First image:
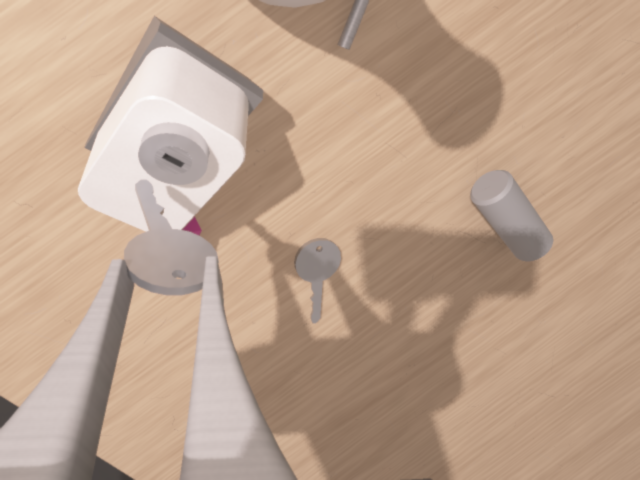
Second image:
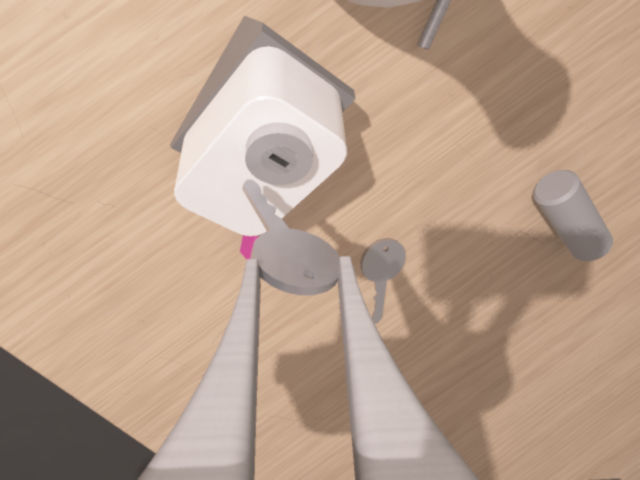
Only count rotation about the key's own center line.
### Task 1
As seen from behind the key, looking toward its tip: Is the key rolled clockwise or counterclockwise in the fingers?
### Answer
Clockwise
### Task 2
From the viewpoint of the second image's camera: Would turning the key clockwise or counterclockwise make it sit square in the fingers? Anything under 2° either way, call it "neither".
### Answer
Counterclockwise
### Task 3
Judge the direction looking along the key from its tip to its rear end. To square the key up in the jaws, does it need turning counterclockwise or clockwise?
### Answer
Clockwise
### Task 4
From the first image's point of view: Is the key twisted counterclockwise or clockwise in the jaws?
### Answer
Clockwise
